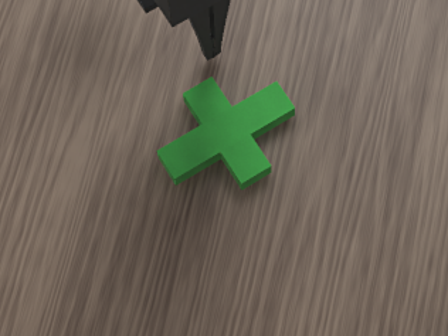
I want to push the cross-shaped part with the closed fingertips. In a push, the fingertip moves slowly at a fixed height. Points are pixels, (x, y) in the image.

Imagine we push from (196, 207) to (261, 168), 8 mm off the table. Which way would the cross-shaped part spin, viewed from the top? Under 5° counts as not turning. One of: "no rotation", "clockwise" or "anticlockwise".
anticlockwise

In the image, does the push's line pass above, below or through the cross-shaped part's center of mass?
Below it

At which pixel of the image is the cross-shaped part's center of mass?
(226, 132)
